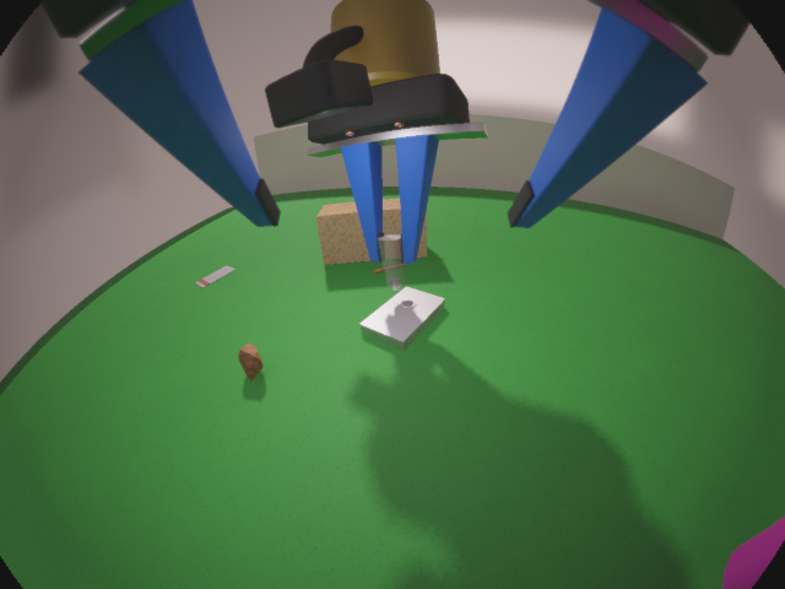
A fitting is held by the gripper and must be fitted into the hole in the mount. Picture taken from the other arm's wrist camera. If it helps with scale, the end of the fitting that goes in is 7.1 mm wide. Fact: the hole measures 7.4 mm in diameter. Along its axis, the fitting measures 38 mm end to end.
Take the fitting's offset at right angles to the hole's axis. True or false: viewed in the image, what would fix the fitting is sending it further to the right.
True
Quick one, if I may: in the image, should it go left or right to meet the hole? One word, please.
right
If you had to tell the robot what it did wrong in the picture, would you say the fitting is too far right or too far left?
I'd say it's too far left.
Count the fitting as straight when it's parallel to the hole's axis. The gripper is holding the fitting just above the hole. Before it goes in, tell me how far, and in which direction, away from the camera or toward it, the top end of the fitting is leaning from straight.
7 degrees, away from the camera
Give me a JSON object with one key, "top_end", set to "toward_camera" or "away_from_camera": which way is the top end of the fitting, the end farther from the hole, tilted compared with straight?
{"top_end": "away_from_camera"}
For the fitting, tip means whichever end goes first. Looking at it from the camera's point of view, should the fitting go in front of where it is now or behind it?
front
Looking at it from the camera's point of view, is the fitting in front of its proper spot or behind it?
behind
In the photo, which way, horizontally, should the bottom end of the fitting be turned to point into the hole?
Left
